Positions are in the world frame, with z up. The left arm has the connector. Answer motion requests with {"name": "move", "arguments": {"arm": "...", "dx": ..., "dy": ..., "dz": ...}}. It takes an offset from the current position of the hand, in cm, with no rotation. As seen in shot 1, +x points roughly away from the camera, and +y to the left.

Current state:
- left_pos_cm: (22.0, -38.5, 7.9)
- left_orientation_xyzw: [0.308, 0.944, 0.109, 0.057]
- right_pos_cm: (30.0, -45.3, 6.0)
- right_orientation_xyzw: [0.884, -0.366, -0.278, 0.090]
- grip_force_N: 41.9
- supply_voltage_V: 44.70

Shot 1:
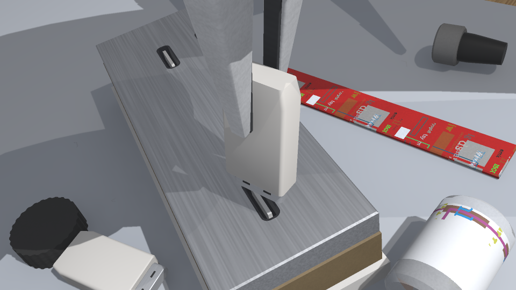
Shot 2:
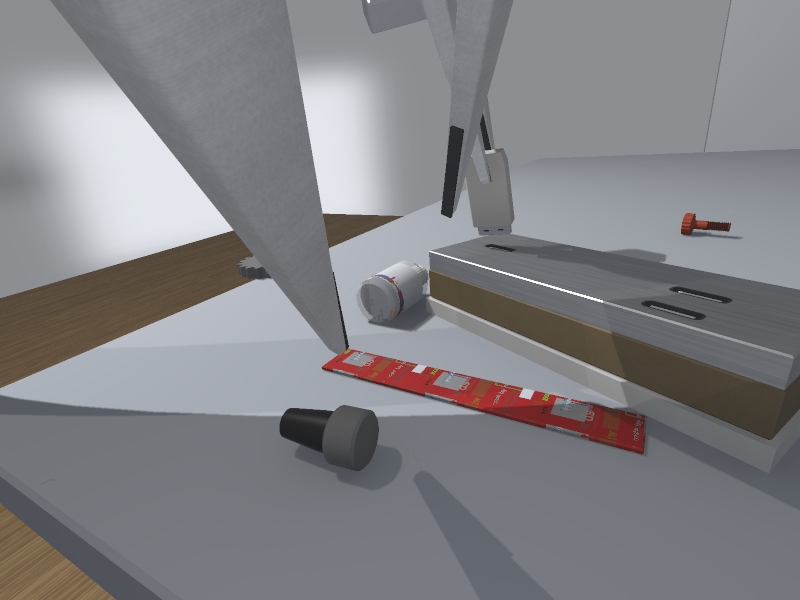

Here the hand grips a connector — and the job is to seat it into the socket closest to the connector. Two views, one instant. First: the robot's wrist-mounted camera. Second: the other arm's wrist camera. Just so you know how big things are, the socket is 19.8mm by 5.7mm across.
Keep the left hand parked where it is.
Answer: {"name": "move", "arguments": {"arm": "left", "dx": 0.0, "dy": 0.0, "dz": 0.0}}
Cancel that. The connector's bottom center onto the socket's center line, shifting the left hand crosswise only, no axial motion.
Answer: {"name": "move", "arguments": {"arm": "left", "dx": 0.3, "dy": 0.2, "dz": 0.0}}
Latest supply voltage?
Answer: 44.70 V
